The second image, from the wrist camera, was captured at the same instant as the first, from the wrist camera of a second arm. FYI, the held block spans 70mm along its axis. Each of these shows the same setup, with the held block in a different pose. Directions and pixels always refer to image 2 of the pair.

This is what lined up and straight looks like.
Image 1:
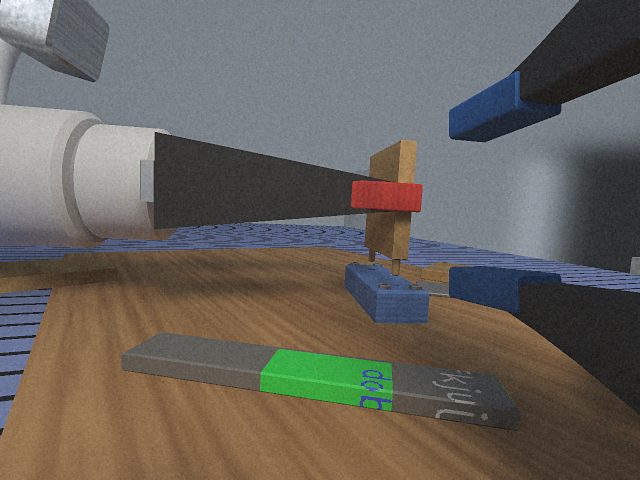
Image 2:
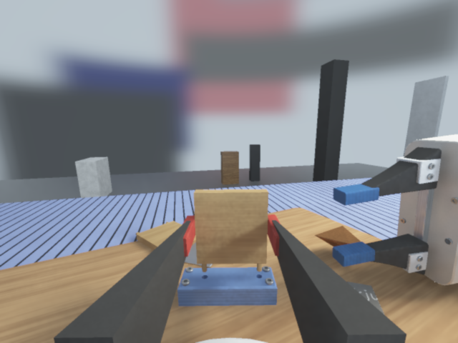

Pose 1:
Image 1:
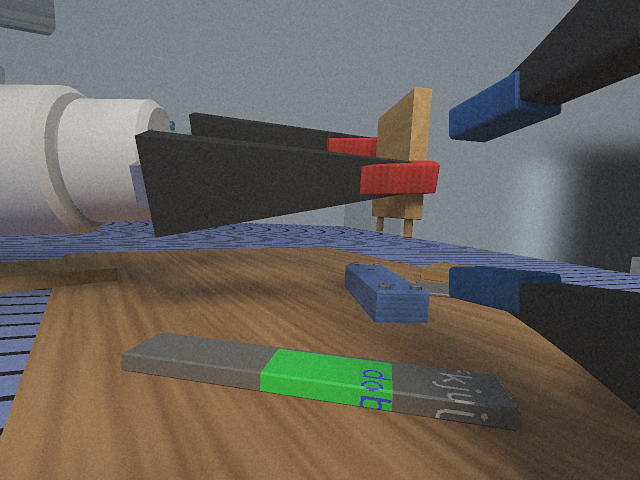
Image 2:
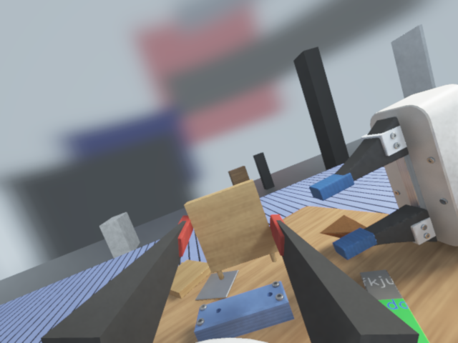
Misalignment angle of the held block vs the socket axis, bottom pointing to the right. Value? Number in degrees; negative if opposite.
0
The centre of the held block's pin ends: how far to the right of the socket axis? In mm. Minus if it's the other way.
13.0
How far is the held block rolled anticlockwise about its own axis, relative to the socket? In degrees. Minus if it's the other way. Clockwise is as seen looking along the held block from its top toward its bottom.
0
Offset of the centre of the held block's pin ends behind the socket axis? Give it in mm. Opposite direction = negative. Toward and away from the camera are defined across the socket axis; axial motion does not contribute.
-2.4
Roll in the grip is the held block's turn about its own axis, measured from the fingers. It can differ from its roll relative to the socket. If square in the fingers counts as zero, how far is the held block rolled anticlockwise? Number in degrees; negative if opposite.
-1
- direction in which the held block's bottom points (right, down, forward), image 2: [0.34, 0.93, 0.12]

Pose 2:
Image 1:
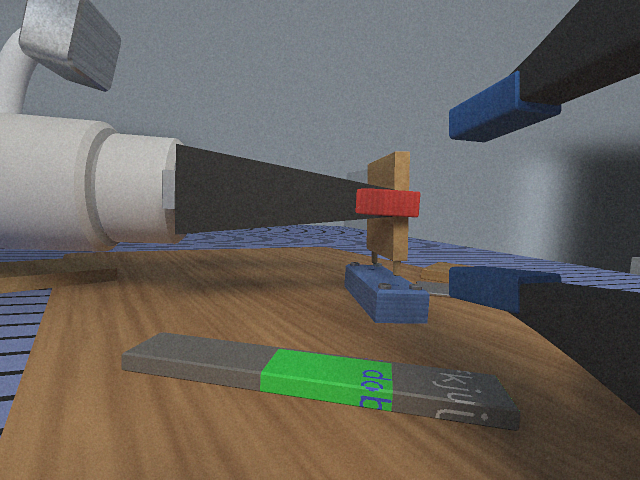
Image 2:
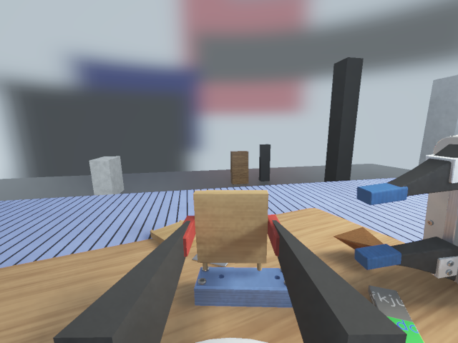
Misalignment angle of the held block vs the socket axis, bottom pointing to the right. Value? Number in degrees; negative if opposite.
0
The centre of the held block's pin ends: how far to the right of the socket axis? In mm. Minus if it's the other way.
-14.1
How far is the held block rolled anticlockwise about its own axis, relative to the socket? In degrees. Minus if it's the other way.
0
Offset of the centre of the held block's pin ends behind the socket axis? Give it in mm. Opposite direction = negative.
6.2
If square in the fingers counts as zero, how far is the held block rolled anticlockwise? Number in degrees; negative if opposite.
-2
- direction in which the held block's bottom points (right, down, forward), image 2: [0.02, 0.96, 0.27]

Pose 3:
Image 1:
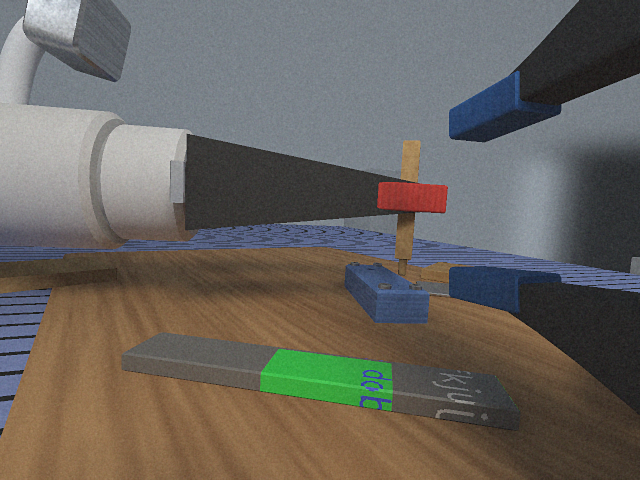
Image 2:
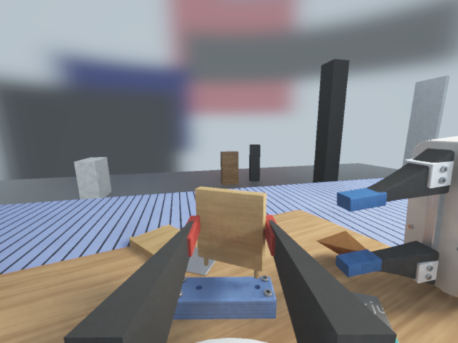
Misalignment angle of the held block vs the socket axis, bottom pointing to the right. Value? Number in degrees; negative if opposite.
0
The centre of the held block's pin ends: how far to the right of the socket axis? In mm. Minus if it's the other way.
2.0
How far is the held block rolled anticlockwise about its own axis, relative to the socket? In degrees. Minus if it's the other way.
-23
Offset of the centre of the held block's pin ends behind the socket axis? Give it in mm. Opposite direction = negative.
12.7
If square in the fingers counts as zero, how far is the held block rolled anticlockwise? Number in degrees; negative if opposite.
-23
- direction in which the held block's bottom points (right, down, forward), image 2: [0.01, 0.98, 0.21]

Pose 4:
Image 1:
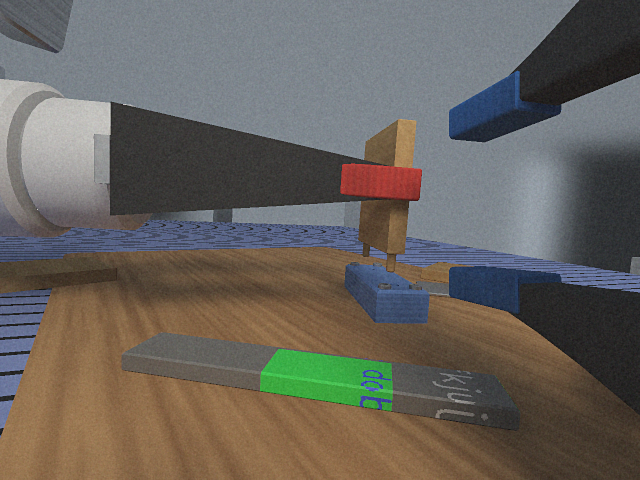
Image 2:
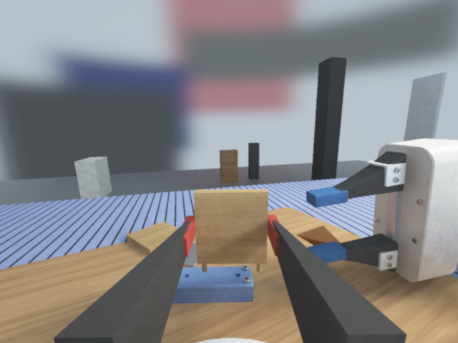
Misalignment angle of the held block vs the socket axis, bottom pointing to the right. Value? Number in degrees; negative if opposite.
-1
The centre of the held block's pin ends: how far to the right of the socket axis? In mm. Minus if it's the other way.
17.3
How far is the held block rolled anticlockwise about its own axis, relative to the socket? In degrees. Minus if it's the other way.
0
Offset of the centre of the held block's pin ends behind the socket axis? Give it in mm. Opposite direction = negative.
-10.3
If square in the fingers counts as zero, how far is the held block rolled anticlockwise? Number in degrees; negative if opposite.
0
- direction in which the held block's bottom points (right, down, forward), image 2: [0.01, 0.98, 0.21]

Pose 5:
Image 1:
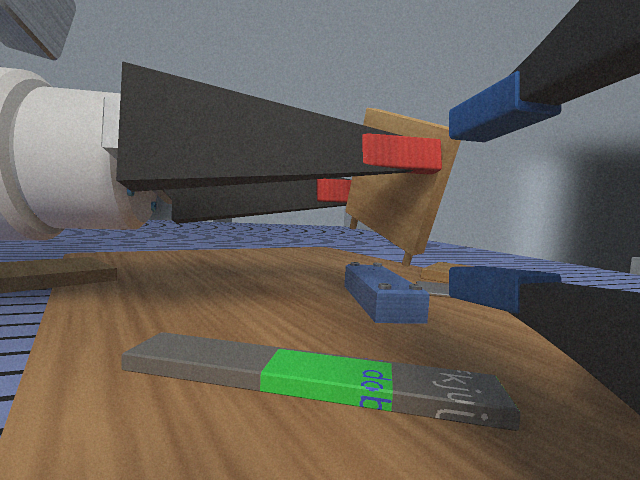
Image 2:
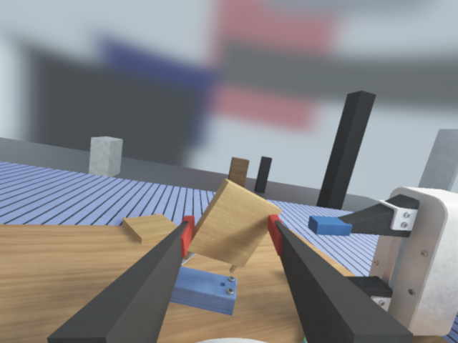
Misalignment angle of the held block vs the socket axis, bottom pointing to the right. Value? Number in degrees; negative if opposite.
-21
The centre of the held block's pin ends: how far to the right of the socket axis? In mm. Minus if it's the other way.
8.4
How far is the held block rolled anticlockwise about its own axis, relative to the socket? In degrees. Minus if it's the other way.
27
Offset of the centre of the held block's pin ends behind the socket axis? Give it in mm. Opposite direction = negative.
-7.9
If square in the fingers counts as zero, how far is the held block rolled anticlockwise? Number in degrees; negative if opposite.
24
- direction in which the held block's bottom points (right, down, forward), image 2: [-0.53, 0.84, 0.12]
